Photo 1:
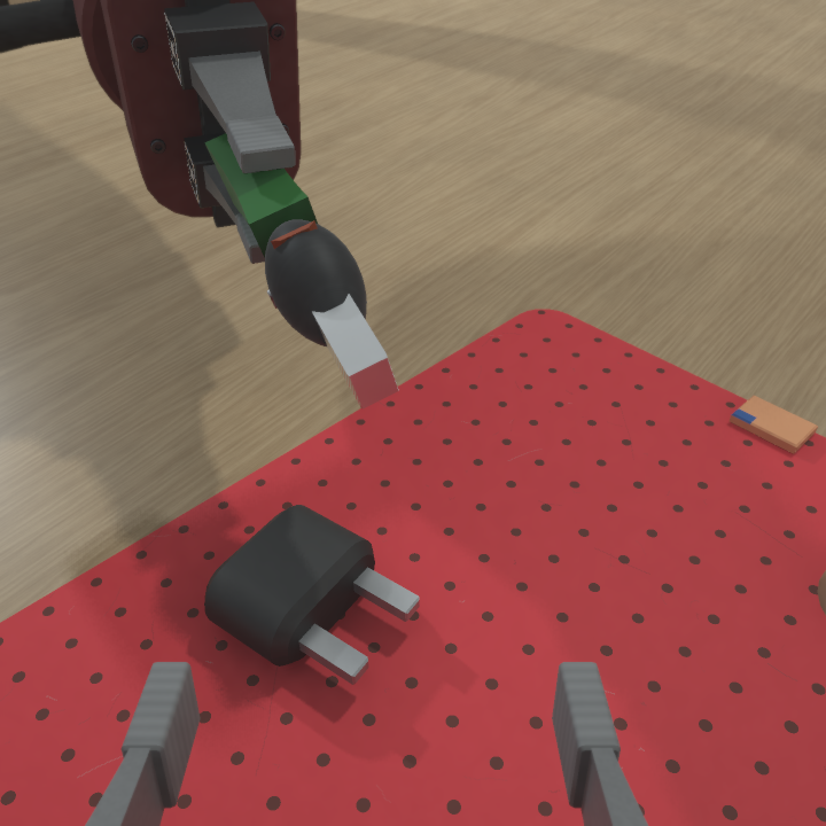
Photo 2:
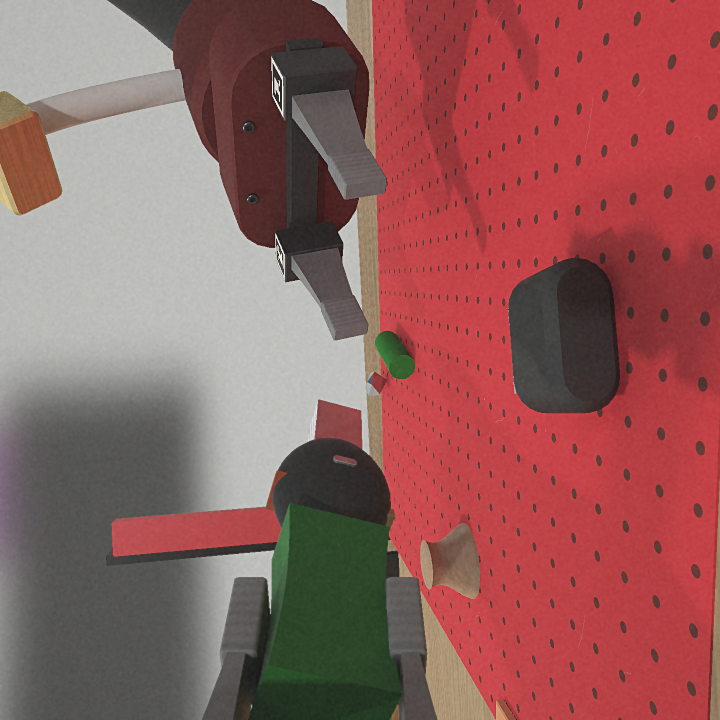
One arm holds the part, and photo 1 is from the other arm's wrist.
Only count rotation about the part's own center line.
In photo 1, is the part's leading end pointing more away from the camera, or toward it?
toward
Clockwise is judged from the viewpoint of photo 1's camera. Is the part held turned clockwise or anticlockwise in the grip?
anticlockwise
